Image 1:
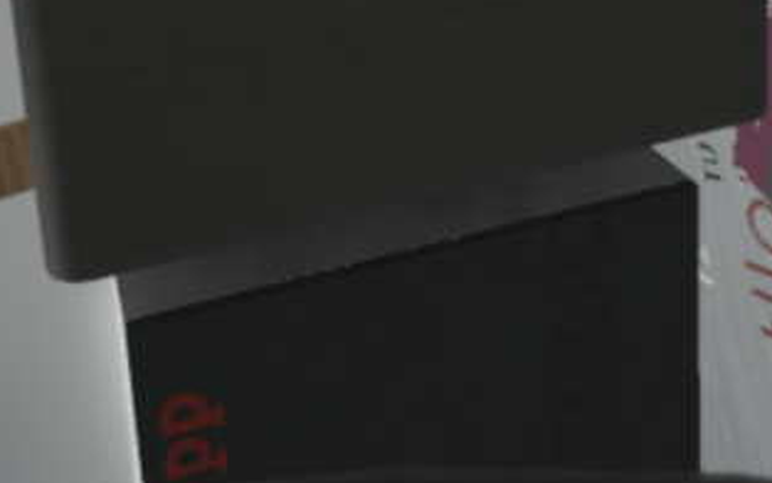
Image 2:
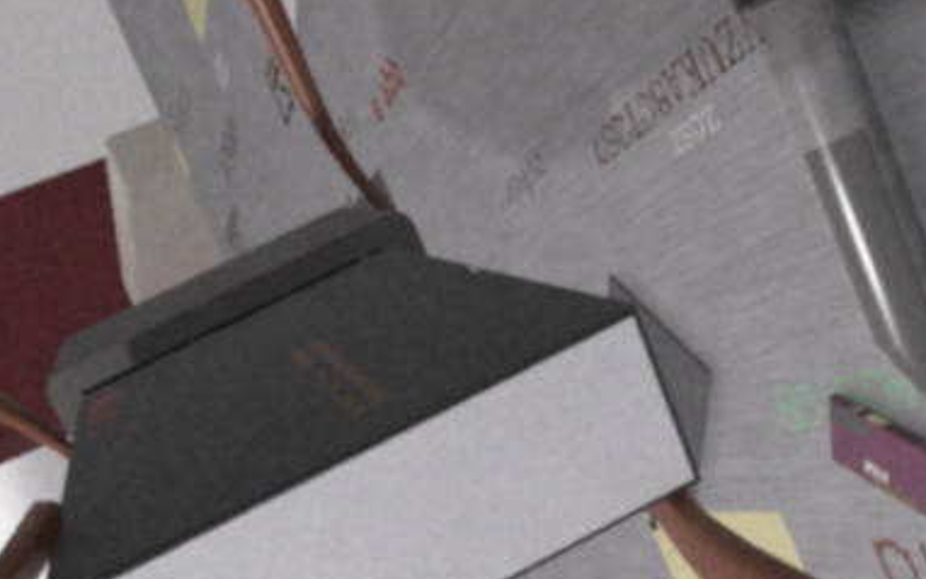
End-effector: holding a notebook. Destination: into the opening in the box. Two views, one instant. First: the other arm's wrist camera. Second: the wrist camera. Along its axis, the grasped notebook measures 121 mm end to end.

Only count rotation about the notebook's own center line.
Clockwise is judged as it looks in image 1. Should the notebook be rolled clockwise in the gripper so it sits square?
no

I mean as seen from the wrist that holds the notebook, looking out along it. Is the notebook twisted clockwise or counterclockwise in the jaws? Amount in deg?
21.8° counterclockwise

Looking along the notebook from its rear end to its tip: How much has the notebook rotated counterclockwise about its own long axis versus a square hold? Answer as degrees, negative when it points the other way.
21.8
